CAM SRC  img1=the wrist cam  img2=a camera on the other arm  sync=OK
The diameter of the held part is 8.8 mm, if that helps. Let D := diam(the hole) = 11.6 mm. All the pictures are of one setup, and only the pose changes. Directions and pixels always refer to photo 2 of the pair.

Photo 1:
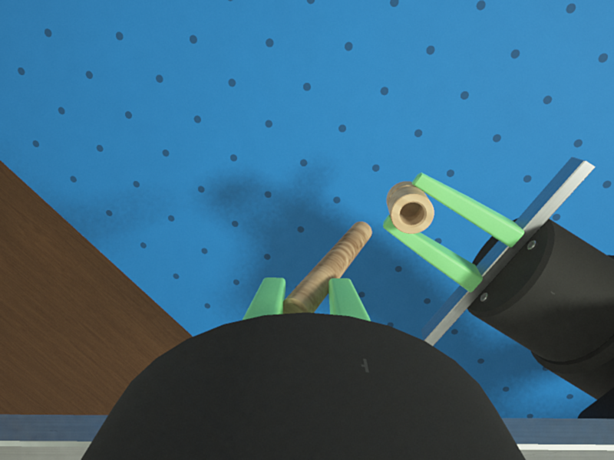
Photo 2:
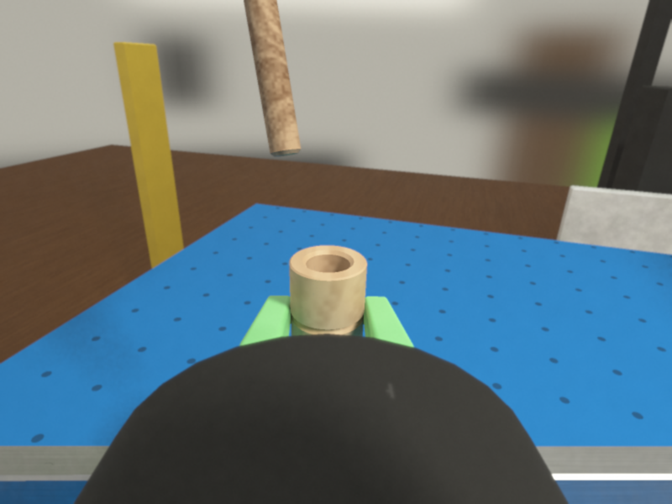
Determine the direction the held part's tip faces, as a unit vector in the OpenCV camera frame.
[0.15, 0.98, 0.15]

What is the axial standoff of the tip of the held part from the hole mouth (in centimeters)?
2.28

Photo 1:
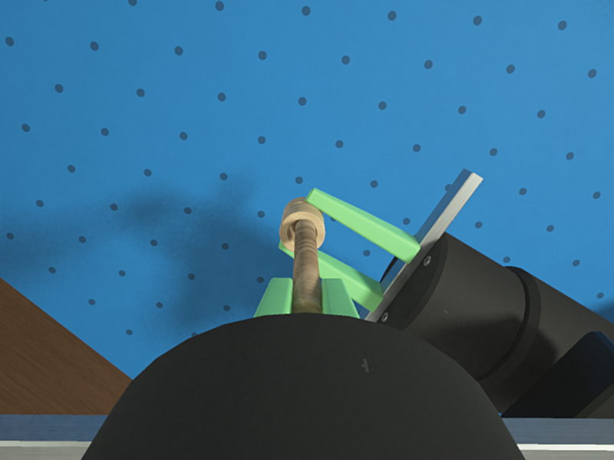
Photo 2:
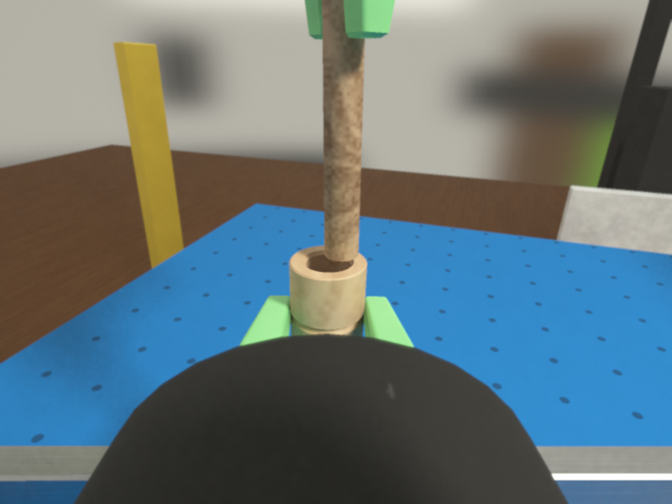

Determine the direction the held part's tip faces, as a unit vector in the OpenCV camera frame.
[-0.01, 0.90, 0.43]

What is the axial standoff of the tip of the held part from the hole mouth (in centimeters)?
0.10
